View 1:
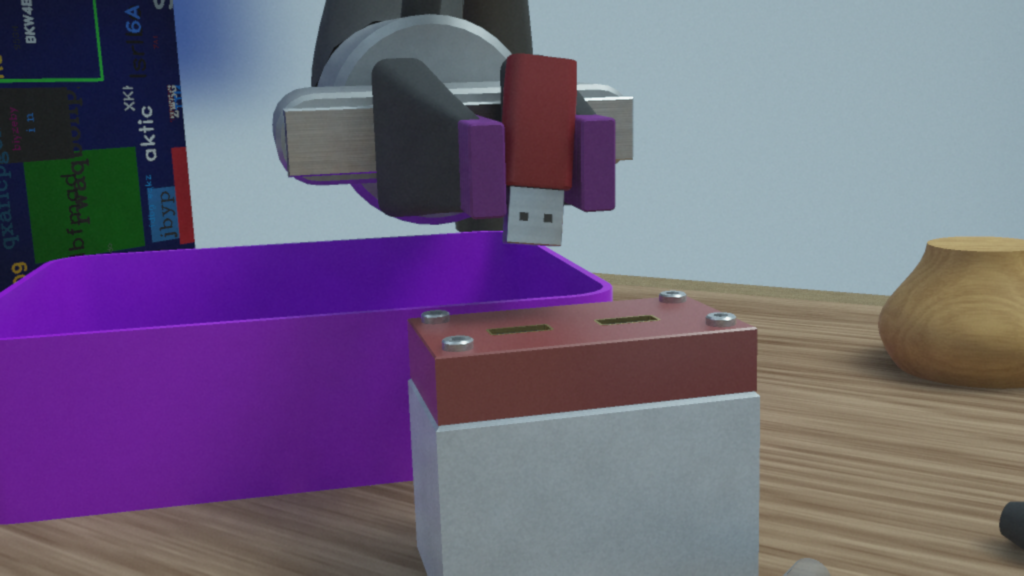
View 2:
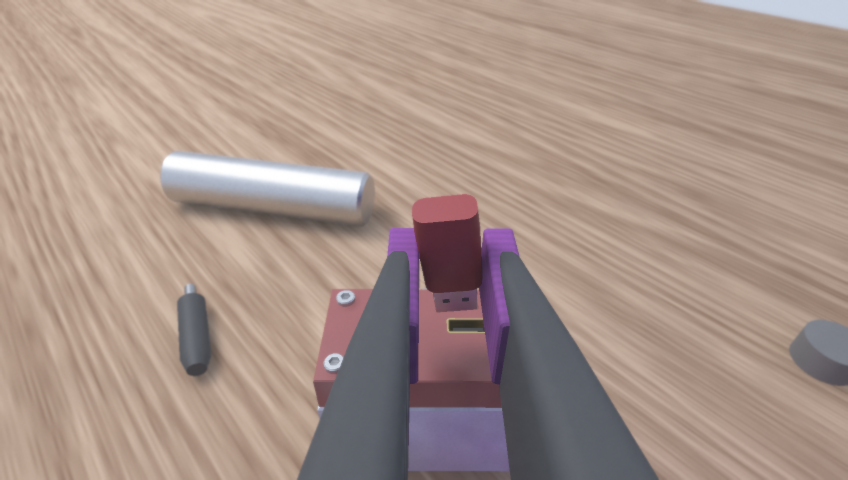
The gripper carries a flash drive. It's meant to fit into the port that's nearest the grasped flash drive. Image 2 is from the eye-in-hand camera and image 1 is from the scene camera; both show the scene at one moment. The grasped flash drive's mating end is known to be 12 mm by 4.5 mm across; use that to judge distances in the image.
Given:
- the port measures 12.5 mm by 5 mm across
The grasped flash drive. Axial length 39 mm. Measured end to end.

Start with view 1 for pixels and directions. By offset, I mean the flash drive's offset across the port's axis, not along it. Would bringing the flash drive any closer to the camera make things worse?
No
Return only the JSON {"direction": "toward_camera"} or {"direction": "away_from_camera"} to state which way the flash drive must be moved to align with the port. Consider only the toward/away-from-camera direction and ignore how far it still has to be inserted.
{"direction": "toward_camera"}
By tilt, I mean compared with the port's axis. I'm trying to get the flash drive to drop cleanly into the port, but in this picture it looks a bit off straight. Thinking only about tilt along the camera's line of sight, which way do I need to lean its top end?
Toward the camera
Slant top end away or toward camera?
toward
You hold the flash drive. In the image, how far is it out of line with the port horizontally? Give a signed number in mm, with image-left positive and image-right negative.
-3 mm
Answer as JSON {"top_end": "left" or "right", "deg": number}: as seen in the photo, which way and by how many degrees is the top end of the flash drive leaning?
{"top_end": "right", "deg": 5}
